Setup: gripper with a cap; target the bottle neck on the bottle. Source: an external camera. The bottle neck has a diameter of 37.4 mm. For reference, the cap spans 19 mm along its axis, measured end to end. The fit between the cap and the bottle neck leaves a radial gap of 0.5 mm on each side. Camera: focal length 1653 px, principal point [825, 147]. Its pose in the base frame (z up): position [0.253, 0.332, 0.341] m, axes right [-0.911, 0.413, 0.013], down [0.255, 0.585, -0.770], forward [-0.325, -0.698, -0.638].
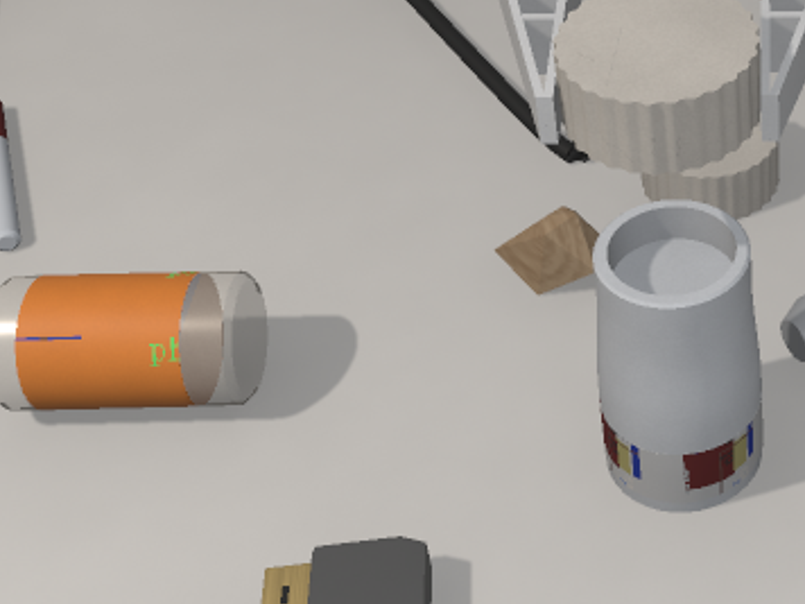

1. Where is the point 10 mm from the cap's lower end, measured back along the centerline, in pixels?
[659, 72]

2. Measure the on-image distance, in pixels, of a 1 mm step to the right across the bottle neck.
4.3

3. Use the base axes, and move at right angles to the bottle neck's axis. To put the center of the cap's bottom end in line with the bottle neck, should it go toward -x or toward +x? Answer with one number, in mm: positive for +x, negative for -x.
-1

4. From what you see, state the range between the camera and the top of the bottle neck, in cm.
39.3 cm

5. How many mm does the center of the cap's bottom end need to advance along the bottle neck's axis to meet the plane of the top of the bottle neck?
45 mm

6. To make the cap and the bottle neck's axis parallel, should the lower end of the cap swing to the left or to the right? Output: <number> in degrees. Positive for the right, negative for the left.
-0.8

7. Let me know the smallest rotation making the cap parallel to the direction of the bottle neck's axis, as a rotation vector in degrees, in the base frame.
[1, -1, 0]

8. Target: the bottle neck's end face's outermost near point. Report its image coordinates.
[675, 303]

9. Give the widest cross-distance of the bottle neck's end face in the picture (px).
152 px

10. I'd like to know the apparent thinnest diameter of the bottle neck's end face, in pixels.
103 px

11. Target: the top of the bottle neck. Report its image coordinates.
[671, 249]

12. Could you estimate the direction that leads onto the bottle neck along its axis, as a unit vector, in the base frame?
[0.00, 0.00, -1.00]

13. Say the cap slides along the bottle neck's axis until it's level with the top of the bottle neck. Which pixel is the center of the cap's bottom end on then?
[672, 259]

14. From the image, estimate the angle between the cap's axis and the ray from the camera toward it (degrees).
51.0°

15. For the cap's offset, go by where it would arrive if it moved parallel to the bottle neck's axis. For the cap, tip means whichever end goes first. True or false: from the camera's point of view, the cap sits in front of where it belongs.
True

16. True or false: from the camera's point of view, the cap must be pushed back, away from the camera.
True
